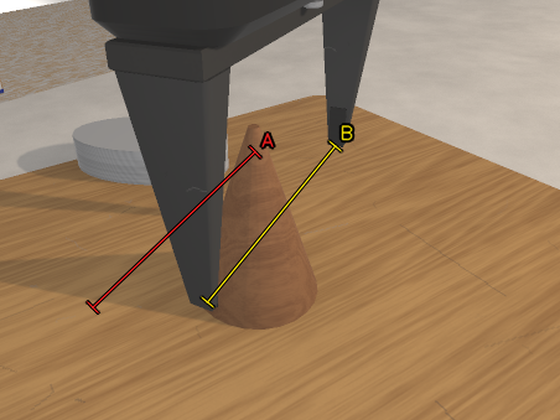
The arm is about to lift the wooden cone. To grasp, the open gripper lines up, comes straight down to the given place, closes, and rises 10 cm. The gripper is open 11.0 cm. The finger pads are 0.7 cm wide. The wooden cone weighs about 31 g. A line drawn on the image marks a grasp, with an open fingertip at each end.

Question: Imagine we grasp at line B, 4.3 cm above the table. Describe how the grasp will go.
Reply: It slips out as the fingers close.
